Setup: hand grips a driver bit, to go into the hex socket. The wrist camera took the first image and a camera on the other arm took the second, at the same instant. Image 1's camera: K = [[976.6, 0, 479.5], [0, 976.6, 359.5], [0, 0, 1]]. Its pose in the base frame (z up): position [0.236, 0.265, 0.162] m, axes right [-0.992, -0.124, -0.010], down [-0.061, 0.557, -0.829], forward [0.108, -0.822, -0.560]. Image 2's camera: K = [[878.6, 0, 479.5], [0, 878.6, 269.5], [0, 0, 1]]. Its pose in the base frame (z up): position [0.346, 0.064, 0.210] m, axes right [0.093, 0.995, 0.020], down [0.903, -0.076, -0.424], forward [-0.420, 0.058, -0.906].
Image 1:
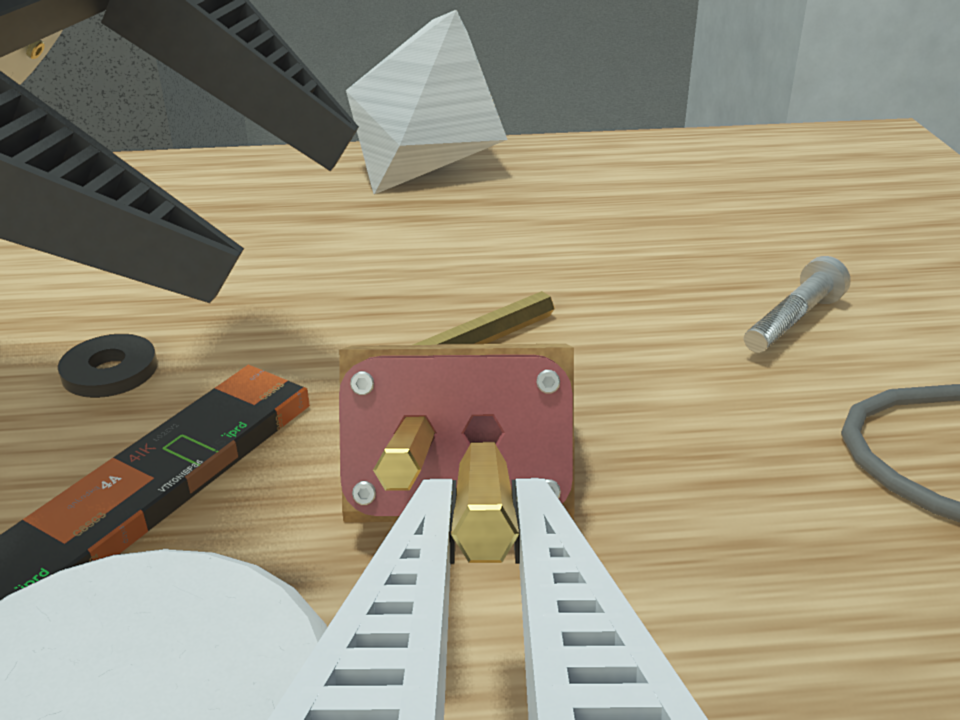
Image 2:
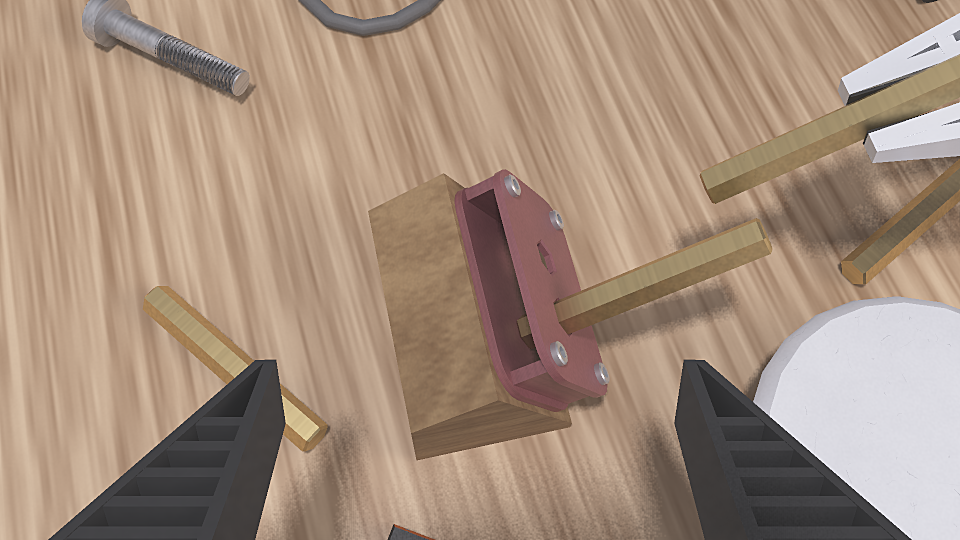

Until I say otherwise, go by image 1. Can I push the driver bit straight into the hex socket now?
Yes. It's lined up and straight, so push it straight in.
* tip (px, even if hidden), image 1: (483, 462)
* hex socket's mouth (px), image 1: (483, 433)
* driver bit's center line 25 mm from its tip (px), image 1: (483, 486)
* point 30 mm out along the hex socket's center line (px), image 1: (483, 453)
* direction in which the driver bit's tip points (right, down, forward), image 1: [0.00, -0.05, 1.00]
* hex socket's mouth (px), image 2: (546, 257)
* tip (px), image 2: (706, 188)
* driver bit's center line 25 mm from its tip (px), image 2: (818, 138)
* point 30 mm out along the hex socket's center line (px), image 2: (664, 206)
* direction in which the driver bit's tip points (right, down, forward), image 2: [-0.85, 0.38, 0.37]
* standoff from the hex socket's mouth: 39.8 mm
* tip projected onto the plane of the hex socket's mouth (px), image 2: (546, 257)
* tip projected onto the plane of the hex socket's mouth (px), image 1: (482, 433)
